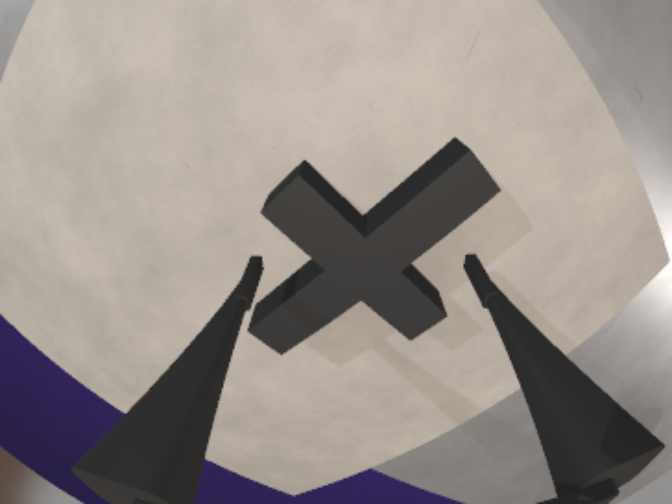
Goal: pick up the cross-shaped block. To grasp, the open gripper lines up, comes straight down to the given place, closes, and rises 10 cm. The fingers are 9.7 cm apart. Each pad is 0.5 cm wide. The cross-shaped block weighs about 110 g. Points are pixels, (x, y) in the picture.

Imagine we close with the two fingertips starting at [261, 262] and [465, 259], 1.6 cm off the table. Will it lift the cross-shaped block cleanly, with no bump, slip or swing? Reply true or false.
true
